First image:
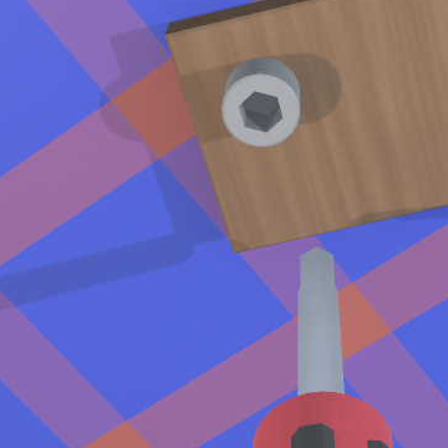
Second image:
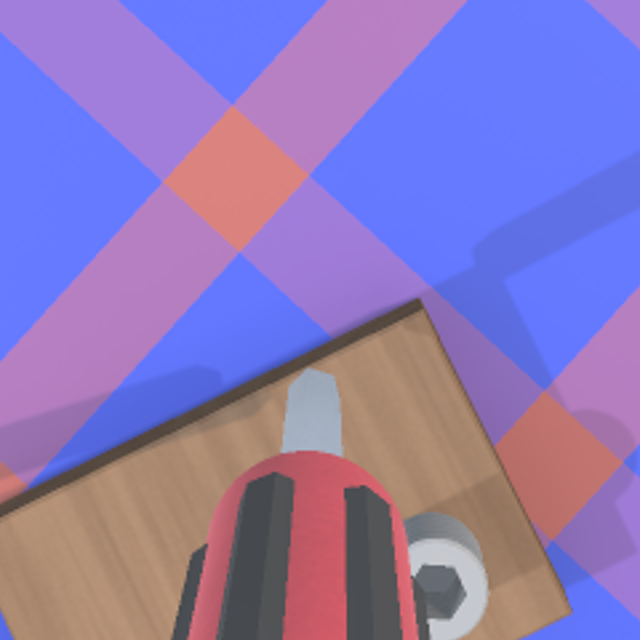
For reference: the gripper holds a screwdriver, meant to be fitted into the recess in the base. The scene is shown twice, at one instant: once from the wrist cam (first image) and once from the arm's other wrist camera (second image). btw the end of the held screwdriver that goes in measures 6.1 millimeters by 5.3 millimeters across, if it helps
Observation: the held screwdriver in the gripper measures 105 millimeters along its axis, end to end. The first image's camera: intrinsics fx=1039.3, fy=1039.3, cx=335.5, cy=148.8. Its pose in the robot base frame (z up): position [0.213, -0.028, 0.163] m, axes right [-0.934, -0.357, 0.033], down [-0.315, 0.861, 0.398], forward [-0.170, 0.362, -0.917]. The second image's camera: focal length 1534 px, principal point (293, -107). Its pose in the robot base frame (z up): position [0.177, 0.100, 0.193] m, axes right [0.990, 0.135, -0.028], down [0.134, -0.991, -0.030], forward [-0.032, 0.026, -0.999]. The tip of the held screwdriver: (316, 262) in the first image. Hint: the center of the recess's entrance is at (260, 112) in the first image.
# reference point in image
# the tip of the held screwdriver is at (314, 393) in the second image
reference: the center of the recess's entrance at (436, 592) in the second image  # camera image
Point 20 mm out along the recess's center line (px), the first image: (255, 166)
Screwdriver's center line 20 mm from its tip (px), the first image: (319, 332)
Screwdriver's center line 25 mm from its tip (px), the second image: (311, 469)
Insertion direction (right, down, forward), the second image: [0.03, 0.03, 1.00]
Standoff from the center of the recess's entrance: 2 mm
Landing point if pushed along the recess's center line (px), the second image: (314, 389)
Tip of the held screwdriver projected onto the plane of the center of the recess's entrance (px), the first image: (316, 257)
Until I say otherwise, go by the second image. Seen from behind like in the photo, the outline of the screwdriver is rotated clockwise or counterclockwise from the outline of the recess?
clockwise
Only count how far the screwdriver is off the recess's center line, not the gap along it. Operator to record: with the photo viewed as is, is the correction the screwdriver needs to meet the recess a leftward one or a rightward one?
Rightward
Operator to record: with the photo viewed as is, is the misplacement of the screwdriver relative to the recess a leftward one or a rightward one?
Leftward
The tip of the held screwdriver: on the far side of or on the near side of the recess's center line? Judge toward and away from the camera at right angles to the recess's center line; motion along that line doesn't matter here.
Near side
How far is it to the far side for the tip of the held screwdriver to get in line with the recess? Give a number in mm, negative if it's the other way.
24
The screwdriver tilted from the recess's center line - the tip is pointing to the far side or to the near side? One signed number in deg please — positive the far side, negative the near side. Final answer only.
0
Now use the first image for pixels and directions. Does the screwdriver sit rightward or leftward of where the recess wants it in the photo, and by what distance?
Rightward, 9 mm
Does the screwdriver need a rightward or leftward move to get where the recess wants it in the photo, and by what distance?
Leftward, 9 mm
